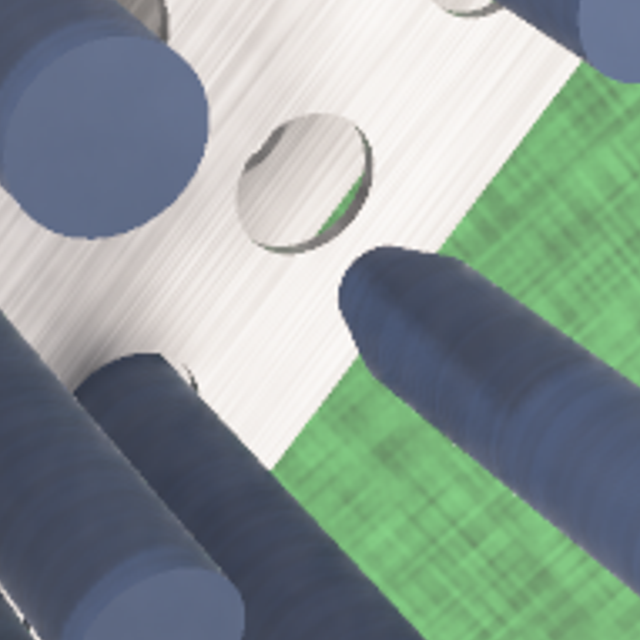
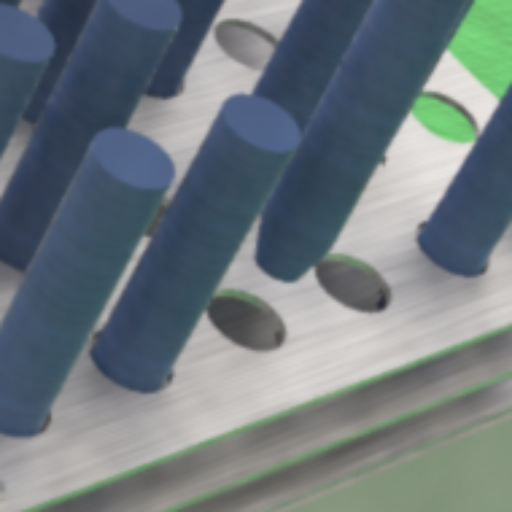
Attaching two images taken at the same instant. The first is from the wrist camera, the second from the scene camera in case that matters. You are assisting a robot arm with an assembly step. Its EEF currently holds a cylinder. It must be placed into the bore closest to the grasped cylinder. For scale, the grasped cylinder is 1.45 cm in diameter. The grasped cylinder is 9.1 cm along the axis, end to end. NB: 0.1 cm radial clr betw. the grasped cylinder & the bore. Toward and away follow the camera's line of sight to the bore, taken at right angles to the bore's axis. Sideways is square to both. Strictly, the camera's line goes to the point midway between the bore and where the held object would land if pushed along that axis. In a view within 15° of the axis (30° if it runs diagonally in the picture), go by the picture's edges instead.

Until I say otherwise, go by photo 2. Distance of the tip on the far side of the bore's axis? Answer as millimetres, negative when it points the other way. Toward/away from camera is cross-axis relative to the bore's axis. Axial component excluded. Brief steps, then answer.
Photo 2: tip at (277, 266), bore at (246, 319)
Photo 1: tip at (378, 288), bore at (306, 184)
Let g be the gap along the axis, d the offset away from photo 2's camera, and s the offset to the right in photo 2
s ≈ 0.0 mm
In photo 2 it looks 11.3 mm out along the axis: 0.81 g + 0.59 d = 11.3
In photo 1 it looks 12.2 mm out along the axis: 0.64 g - 0.41 d + 0.65 s = 12.2
Solving: g = 16.7 mm, d = -3.7 mm
Final answer: -3.7
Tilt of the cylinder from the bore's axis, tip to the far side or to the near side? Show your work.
If it were straight, the cylinder would be seen about 55° from end-on
It's seen about 60° from end-on
Its rear end leans 60 - 55 = 5° to the far side, so its tip points to the near side
Final answer: near side
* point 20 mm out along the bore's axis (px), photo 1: (404, 270)
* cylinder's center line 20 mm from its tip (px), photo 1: (486, 371)
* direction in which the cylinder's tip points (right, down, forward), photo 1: [-0.57, -0.44, 0.69]
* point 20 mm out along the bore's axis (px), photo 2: (290, 242)
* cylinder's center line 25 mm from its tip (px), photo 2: (335, 159)
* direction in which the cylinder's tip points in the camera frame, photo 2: [-0.40, 0.73, 0.55]
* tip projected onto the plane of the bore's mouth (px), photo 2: (240, 330)
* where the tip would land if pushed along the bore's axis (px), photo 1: (298, 216)
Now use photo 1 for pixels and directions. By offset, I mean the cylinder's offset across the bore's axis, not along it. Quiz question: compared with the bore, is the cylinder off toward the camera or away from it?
Away from it
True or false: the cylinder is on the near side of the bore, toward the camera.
False
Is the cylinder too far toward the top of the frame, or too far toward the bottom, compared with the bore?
Too far toward the bottom
